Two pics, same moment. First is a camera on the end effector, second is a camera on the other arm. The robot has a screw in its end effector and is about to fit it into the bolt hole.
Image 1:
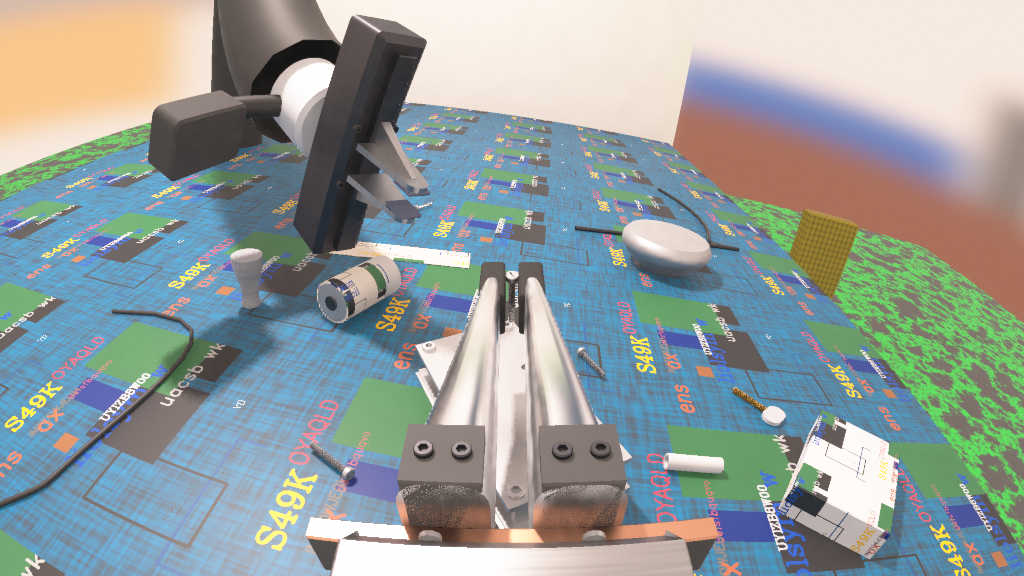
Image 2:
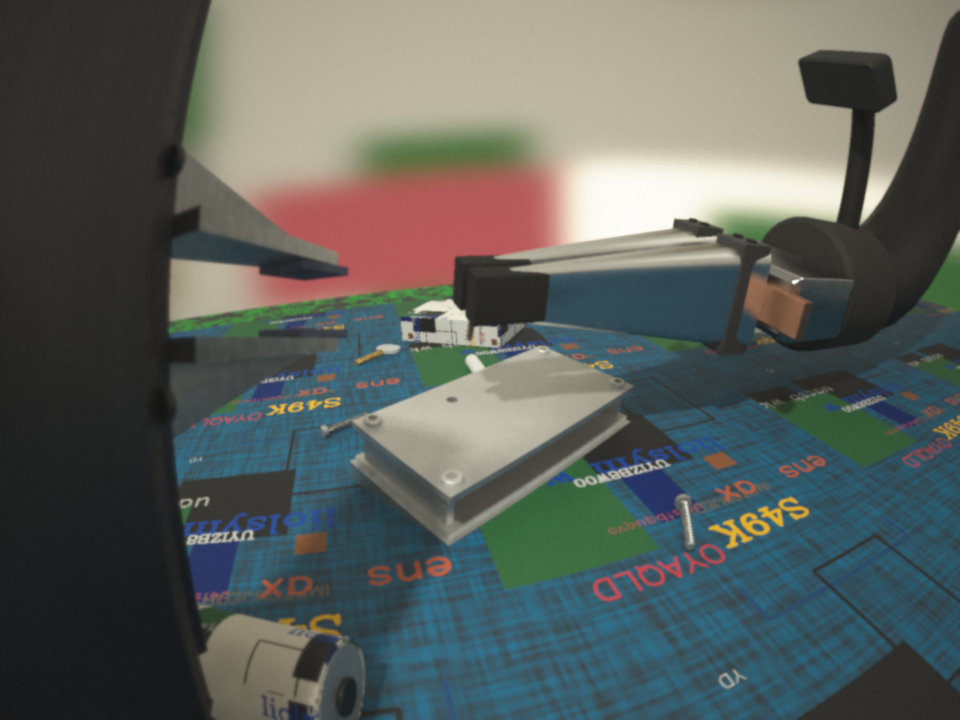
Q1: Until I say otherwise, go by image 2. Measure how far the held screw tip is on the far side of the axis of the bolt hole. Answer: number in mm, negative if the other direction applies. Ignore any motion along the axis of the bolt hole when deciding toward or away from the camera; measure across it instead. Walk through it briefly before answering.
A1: Image 2: tip at (468, 339), bolt hole at (452, 399)
Image 1: tip at (511, 320), bolt hole at (525, 367)
Let g be the gap along the axis, d the offset away from image 2's camera, and s the offset to the right in image 2
s ≈ 4.8 mm
In image 2 it looks 21.2 mm out along the axis: 0.86 g + 0.51 d - 0.01 s = 21.2
In image 1 it looks -6.7 mm across the axis (right is positive): 0.96 d - 0.28 s = -6.7
Solving: g = 28.0 mm, d = -5.6 mm
Answer: -5.6
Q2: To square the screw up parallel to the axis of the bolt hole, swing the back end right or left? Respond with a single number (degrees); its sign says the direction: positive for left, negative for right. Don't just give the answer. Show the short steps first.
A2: Tip at (468, 339)
10 mm back along its center line: (472, 312)
If it were straight, that would be at (469, 312)
The difference has a component of 3.3 px right
At about 2.92 px/mm, that's 3.3 / 2.92 = 1.1 mm
Its back end leans asin(1.1 / 10) = 6° that way, so its tip points left
Answer: 6
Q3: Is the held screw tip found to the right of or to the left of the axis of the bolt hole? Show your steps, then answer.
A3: Tip at (468, 339), bolt hole at (452, 399)
Gap along the axis ≈ 27.8 mm
Pushed straight in, it lands at (464, 407)
Its miss has a component of 12.8 px right
Scale that way ≈ 2.64 px/mm
Offset = 12.8 / 2.64 = 4.8 mm
Answer: right
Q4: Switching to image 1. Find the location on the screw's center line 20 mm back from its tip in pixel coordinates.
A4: (511, 283)
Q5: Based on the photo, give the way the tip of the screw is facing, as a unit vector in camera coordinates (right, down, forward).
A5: [-0.02, 0.79, 0.61]
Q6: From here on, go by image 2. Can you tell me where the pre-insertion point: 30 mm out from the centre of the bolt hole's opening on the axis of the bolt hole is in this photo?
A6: (454, 327)
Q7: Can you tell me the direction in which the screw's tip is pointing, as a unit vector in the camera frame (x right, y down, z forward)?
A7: [-0.17, 0.91, 0.38]
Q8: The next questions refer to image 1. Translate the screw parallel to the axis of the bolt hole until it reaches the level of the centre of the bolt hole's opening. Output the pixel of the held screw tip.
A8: (511, 371)
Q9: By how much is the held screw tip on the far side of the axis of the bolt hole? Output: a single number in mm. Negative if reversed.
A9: -3.0
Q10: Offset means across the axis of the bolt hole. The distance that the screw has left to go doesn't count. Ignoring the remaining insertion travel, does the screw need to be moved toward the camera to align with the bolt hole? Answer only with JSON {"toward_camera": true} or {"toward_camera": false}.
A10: {"toward_camera": false}
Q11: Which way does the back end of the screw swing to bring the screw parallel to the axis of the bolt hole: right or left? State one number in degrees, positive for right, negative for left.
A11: -1
